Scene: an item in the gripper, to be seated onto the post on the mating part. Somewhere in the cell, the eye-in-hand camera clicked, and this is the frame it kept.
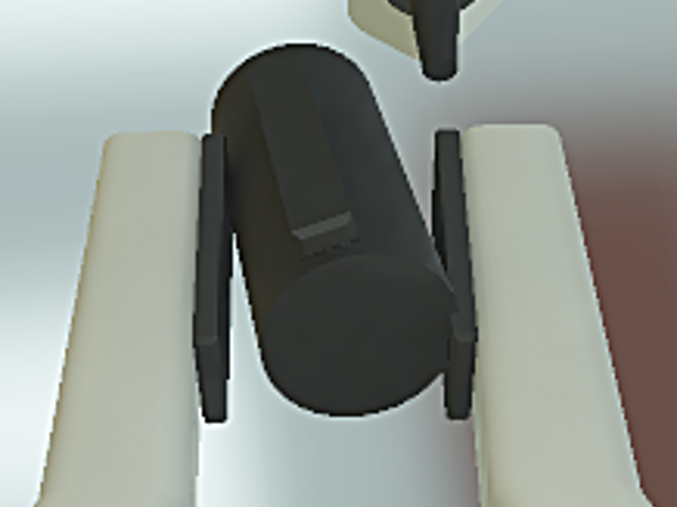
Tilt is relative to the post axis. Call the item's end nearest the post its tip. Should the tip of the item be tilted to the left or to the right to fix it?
The tip should be tilted to the right.
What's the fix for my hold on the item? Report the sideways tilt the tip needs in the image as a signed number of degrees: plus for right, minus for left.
10°
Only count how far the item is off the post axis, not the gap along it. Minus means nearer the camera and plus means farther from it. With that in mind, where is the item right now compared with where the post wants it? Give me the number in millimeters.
+1.7 mm
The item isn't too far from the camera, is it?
Yes, it is.
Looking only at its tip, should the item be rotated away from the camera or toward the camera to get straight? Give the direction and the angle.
Toward the camera, 18°
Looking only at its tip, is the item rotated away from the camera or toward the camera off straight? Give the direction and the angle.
Away from the camera, 18°
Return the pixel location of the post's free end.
x=439, y=70
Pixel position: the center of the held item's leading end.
x=292, y=114
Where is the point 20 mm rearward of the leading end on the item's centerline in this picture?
x=334, y=251
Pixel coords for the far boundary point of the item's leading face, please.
x=301, y=182
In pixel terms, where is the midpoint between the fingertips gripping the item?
x=331, y=174
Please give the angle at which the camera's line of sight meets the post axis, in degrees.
48
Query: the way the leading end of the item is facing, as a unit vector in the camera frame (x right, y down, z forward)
[-0.15, -0.46, 0.87]
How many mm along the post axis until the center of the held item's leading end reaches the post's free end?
2.9 mm
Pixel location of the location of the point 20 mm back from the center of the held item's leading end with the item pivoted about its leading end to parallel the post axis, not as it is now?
x=292, y=311
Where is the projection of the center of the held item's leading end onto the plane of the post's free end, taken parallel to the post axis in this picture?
x=292, y=88
